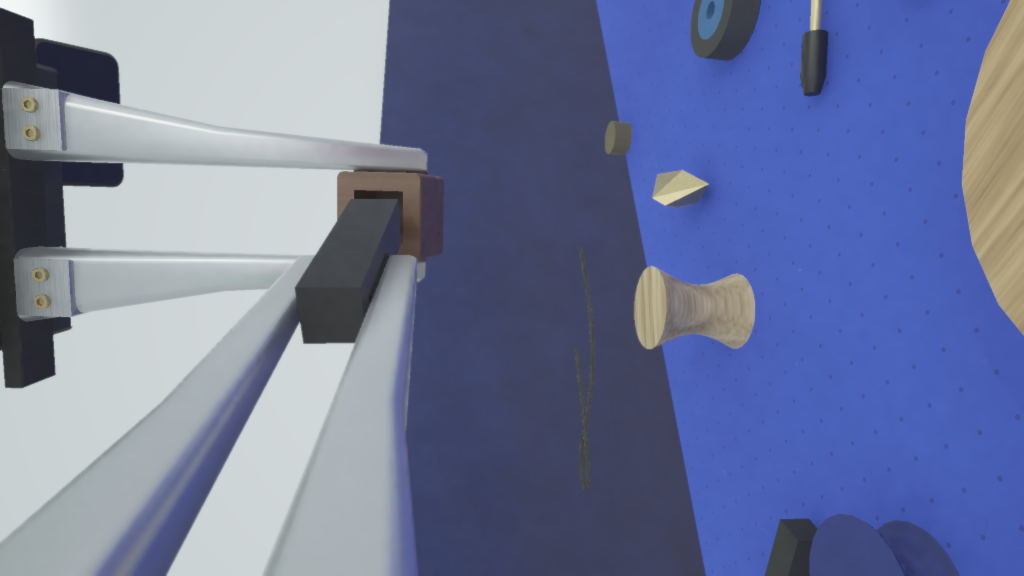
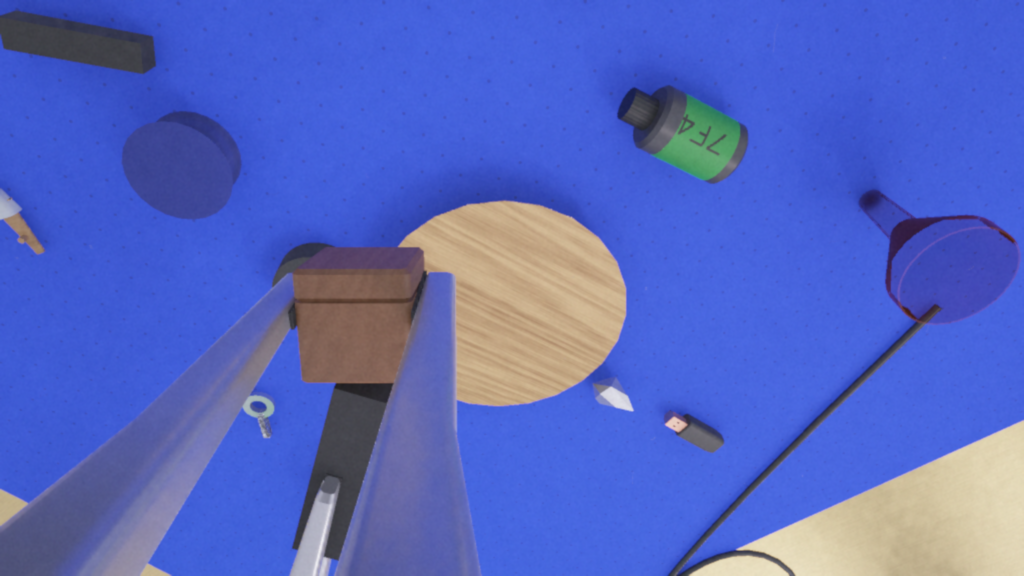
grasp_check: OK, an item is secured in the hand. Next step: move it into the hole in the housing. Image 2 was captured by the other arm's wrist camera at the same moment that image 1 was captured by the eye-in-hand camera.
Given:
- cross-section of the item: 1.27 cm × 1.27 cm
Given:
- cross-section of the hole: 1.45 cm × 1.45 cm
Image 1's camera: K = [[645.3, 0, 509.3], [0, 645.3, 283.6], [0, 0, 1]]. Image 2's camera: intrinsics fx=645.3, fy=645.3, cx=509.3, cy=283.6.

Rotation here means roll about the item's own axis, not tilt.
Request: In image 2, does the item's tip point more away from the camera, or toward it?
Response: Toward
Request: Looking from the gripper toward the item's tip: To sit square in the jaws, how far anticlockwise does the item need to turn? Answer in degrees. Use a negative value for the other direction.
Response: 0
